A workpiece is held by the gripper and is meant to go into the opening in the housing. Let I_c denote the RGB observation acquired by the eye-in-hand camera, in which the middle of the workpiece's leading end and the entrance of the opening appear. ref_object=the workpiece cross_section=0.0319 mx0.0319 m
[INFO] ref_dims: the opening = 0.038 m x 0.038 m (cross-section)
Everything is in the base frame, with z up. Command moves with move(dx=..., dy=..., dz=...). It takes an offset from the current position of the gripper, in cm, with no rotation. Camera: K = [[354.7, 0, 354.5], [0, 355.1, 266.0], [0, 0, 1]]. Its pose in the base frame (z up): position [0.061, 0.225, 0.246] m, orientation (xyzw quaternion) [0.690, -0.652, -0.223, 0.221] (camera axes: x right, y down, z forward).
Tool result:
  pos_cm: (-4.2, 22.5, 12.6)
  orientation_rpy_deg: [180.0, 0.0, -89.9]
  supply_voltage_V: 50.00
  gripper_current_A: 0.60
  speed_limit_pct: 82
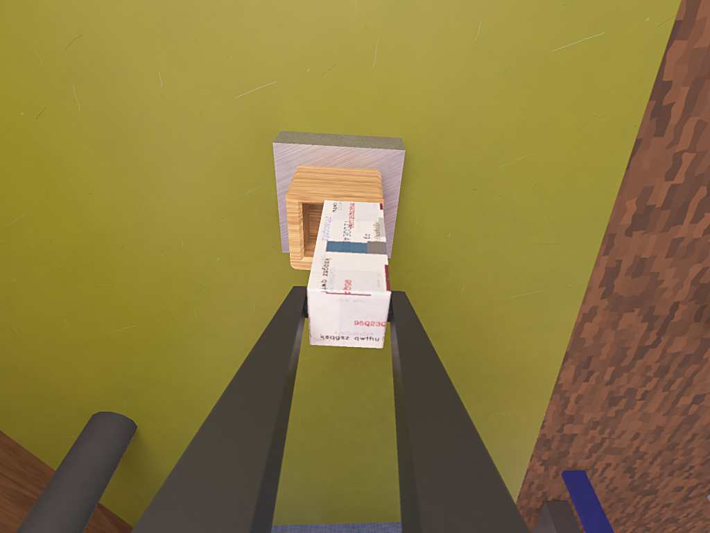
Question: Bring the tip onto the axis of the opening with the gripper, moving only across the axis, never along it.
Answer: move(dx=-0.9, dy=1.1, dz=0.0)
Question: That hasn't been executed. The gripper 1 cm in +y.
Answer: move(dx=0.0, dy=1.0, dz=0.0)
